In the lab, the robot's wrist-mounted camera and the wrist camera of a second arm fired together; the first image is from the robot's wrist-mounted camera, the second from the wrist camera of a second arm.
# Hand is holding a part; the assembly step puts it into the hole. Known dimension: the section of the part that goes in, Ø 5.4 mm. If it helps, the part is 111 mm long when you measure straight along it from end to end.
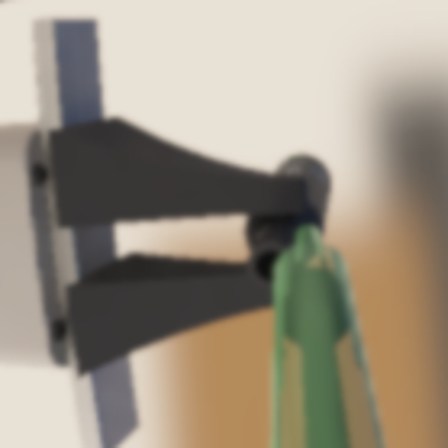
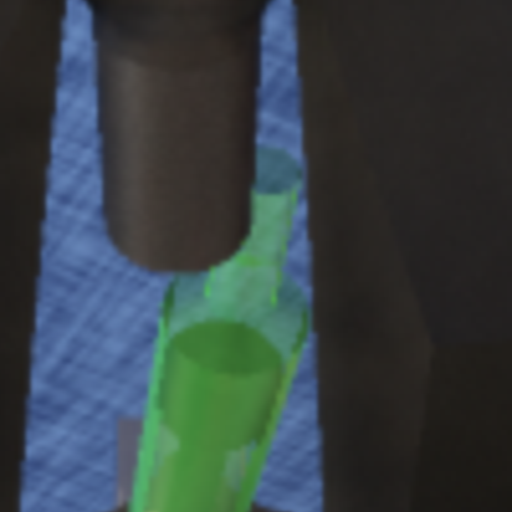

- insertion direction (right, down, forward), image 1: [0.00, -0.17, 0.99]
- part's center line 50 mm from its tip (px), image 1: (319, 356)
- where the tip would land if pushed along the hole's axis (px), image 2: (272, 127)
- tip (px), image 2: (269, 169)
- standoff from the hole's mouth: 4.5 mm
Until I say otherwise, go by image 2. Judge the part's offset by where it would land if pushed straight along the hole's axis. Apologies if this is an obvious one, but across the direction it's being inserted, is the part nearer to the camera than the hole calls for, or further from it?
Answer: further
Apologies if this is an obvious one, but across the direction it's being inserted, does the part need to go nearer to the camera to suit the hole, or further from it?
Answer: nearer
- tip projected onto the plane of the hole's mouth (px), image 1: (309, 231)
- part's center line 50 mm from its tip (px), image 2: (201, 458)
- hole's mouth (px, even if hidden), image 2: (178, 216)
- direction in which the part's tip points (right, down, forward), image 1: [-0.08, -0.25, 0.97]
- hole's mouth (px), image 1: (270, 265)
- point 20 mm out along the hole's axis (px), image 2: (178, 379)
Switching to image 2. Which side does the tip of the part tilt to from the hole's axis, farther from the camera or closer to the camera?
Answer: closer
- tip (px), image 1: (308, 237)
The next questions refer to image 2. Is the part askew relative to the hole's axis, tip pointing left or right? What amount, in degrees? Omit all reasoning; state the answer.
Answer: right, 5°
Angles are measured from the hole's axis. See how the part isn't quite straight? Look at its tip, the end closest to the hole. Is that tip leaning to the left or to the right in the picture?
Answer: Right
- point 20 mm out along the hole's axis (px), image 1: (259, 297)
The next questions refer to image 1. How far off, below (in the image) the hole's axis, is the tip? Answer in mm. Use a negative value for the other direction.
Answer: -6.4
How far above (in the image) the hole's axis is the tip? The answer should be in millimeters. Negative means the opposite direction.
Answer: 6.4
